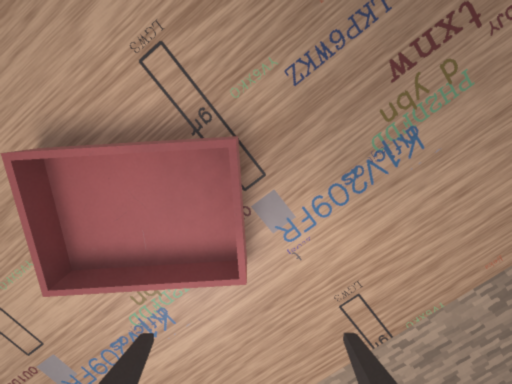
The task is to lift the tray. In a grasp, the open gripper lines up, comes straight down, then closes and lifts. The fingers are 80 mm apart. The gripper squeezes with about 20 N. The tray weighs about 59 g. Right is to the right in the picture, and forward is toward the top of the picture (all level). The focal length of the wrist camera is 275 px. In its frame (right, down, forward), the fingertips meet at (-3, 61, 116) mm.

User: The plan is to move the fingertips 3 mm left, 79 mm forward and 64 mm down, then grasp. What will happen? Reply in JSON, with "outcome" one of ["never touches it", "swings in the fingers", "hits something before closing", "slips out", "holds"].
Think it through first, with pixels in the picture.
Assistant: Open fingertips: (173, 135) and (312, 137)
Their height above the table: 7 mm
Way in: a finger hits the tray at (164, 143).
Answer: {"outcome": "hits something before closing"}
